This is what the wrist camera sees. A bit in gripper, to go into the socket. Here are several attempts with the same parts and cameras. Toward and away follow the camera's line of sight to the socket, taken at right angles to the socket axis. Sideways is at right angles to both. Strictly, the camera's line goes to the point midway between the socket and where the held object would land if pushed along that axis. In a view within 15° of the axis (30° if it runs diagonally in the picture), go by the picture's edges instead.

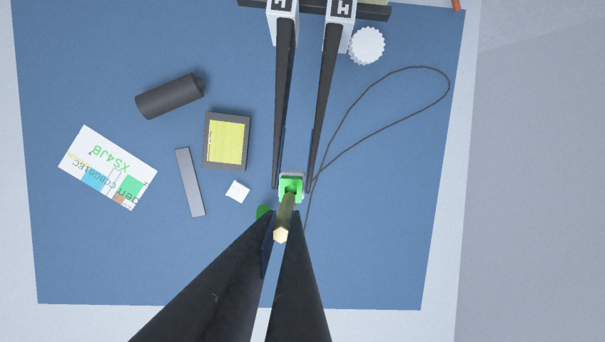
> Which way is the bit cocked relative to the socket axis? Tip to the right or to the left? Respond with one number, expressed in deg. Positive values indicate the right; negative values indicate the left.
0
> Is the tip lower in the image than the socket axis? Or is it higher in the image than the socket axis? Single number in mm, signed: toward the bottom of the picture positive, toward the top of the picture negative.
1.6
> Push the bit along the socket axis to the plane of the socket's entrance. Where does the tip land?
(290, 193)
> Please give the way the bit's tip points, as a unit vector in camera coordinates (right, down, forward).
[0.02, -0.18, 0.98]

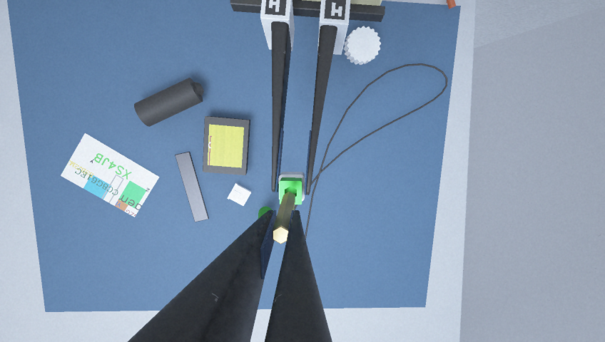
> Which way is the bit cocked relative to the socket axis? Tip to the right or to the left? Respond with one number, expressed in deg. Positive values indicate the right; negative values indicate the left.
0
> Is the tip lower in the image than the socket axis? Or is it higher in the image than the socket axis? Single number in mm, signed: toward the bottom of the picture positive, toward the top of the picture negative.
0.0
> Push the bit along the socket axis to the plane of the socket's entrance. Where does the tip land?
(290, 192)
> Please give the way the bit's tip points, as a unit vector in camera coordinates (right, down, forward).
[0.02, -0.18, 0.98]

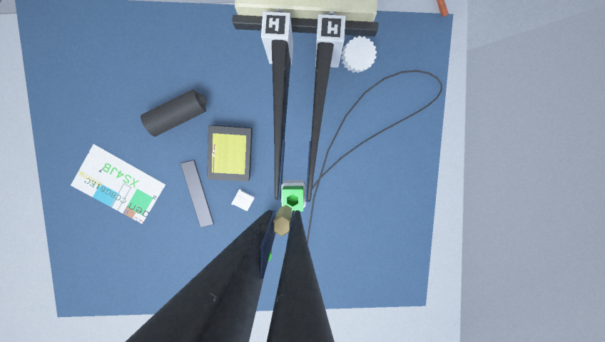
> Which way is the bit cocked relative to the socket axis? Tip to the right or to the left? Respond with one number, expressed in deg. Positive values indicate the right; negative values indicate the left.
0
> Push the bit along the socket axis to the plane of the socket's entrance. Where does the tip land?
(288, 200)
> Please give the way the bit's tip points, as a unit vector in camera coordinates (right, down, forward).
[-0.02, 0.02, 1.00]

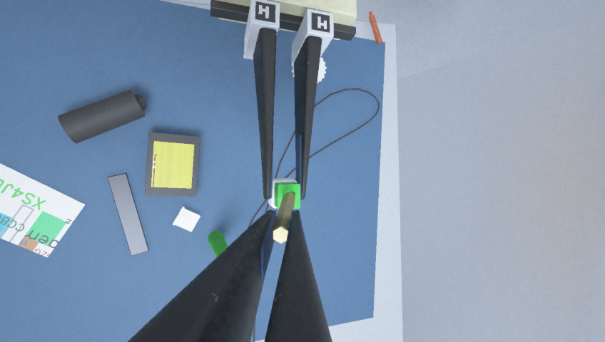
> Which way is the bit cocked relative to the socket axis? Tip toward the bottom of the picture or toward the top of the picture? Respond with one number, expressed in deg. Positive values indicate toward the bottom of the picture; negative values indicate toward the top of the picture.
-15
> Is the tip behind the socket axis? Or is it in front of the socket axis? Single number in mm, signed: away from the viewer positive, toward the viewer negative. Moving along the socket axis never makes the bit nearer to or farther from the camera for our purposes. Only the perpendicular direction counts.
-1.1
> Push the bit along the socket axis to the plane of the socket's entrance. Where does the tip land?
(287, 196)
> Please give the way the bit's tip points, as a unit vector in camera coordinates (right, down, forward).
[0.02, -0.18, 0.98]
